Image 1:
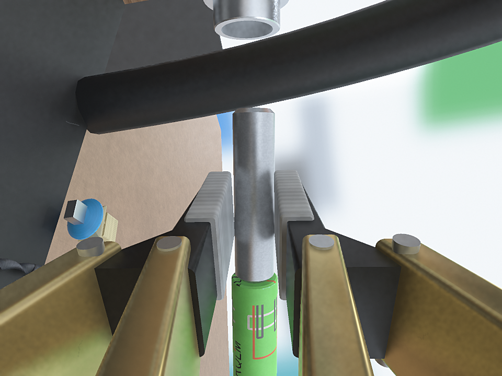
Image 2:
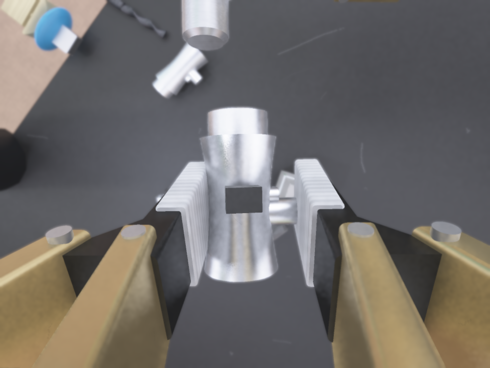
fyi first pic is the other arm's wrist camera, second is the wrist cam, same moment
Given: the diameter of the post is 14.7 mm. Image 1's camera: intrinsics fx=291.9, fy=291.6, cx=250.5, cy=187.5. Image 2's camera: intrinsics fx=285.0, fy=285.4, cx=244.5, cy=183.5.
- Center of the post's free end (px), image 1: [253, 109]
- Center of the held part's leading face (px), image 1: [247, 30]
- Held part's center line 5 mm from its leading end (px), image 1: [246, 11]
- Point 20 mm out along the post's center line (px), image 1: [253, 47]
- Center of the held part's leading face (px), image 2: [237, 113]
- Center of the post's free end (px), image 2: [205, 43]
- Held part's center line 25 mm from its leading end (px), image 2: [239, 189]
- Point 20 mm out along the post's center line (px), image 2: [206, 106]
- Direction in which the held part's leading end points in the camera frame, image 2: [-0.02, -1.00, -0.07]
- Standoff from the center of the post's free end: 22.0 mm
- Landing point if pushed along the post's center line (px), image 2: [237, 44]
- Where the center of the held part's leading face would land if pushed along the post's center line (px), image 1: [247, 106]

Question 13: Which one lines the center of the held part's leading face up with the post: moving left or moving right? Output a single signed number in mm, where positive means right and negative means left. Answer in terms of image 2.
-10.0

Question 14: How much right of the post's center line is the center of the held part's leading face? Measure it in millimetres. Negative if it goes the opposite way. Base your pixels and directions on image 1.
-1.9

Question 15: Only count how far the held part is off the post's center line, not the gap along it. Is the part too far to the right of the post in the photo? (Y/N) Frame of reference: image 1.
N

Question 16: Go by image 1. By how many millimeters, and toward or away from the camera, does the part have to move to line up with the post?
9.8 mm away from the camera.

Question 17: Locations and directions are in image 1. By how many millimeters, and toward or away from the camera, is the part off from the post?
9.8 mm toward the camera.
